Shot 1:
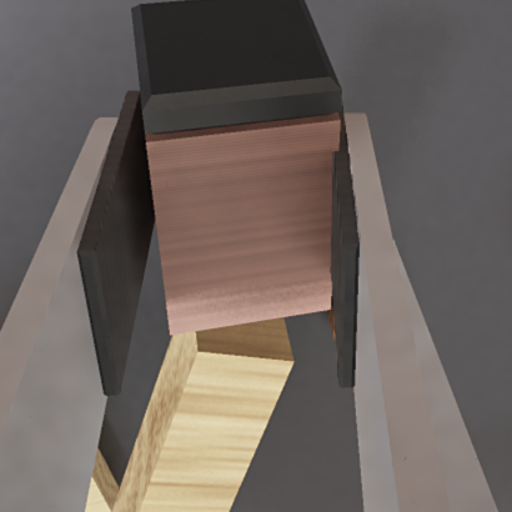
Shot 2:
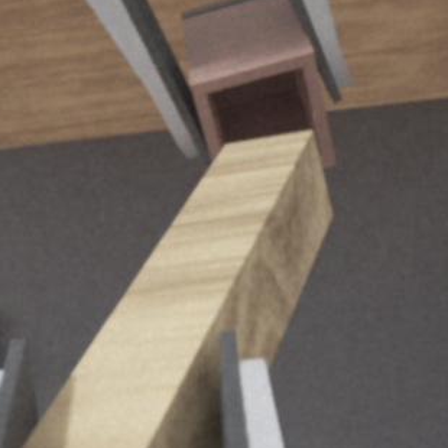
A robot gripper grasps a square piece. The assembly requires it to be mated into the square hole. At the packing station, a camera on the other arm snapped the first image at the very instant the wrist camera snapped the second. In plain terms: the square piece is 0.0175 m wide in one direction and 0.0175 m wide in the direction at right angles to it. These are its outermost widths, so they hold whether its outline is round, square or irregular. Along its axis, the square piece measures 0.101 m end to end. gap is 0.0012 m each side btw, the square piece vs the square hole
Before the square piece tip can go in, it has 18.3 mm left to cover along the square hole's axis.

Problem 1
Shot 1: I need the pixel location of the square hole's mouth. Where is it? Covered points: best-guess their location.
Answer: (239, 263)

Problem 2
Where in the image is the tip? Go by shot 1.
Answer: (240, 321)

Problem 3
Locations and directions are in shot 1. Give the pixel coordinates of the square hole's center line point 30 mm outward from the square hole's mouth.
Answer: (244, 373)

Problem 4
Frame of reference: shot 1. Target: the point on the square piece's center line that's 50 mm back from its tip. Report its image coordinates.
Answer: (171, 501)

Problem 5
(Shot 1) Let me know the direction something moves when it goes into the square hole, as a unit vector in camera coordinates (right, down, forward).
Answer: [0.04, -0.78, -0.62]

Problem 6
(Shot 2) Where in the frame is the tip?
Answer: (279, 180)

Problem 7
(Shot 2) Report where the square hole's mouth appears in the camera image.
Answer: (265, 126)

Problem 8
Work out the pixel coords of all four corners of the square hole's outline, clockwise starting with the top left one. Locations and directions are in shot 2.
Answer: (206, 94), (303, 67), (321, 157), (230, 181)

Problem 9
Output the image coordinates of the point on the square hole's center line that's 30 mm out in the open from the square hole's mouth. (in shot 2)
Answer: (284, 196)

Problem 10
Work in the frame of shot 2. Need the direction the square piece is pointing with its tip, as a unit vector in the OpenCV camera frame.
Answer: [0.27, -0.60, 0.76]

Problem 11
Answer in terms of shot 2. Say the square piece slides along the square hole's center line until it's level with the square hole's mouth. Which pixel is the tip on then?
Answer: (268, 138)

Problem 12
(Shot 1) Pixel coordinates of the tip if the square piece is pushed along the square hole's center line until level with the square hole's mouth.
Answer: (237, 251)

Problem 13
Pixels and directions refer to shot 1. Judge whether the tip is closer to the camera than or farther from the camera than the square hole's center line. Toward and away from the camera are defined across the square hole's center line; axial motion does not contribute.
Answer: Farther

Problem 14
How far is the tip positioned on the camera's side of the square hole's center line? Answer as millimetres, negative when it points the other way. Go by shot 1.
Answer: -3

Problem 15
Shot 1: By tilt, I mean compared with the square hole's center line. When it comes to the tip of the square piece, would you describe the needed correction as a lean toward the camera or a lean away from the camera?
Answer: Toward

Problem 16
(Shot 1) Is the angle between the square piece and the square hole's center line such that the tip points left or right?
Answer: Right

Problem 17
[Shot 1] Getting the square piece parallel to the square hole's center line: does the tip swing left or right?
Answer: Left

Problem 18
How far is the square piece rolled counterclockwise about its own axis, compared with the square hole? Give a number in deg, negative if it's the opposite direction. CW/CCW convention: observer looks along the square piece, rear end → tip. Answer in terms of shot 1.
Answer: 3

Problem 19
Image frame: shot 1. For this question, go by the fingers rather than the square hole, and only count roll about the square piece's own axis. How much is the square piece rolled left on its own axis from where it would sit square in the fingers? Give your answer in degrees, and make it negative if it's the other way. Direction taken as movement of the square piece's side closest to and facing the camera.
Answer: 16

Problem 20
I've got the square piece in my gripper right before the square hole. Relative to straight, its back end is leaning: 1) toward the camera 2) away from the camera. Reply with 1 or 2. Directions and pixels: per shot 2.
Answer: 1

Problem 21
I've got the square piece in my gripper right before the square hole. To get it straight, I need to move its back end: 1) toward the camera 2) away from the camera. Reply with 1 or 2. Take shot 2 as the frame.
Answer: 2
